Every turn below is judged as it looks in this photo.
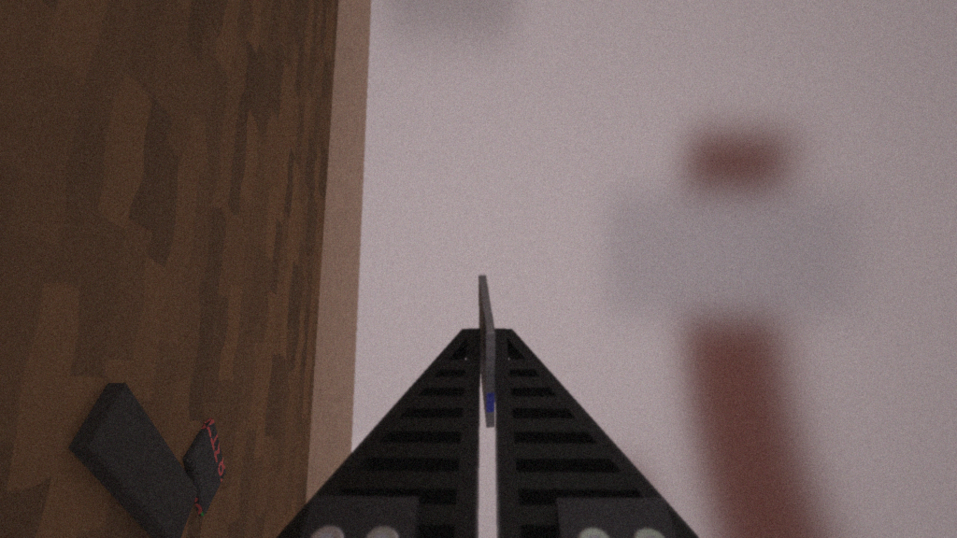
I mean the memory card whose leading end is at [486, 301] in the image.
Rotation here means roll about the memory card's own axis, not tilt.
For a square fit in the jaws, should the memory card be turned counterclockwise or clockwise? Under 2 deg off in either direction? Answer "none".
clockwise
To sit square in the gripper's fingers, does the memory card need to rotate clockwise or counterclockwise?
clockwise
